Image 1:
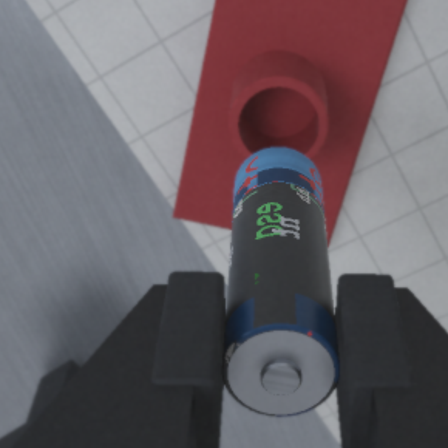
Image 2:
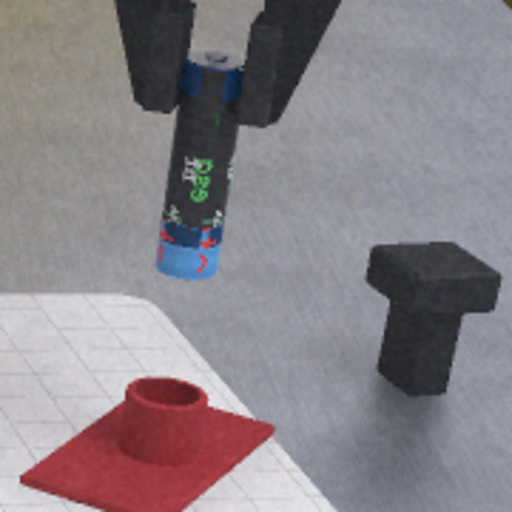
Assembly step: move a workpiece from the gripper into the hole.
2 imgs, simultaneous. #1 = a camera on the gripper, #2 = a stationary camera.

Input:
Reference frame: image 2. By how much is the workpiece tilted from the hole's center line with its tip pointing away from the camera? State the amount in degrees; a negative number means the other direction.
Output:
0
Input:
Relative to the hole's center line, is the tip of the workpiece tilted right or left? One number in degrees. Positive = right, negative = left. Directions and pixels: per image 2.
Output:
1
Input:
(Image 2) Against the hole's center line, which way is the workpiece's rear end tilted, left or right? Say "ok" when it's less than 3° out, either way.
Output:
ok
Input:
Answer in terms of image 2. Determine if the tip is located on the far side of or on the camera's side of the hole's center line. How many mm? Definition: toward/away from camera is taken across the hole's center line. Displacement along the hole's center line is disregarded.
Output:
3.3 mm to the camera's side
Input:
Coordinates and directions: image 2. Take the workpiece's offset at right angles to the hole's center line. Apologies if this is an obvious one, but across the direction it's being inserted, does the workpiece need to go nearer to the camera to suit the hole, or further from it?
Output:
further
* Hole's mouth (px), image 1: [278, 126]
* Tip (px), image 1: [278, 186]
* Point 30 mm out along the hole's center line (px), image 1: [278, 198]
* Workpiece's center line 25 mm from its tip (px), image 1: [279, 265]
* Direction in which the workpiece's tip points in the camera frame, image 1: [-0.01, -0.59, 0.81]
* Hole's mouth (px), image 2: [167, 392]
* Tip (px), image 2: [185, 269]
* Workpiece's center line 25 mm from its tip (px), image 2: [200, 167]
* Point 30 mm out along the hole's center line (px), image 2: [186, 274]
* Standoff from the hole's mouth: 32.4 mm
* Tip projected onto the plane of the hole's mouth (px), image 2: [165, 397]
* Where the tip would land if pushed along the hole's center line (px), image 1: [278, 109]
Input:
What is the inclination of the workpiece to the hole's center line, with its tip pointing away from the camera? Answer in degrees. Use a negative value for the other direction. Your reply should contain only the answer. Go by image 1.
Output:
1
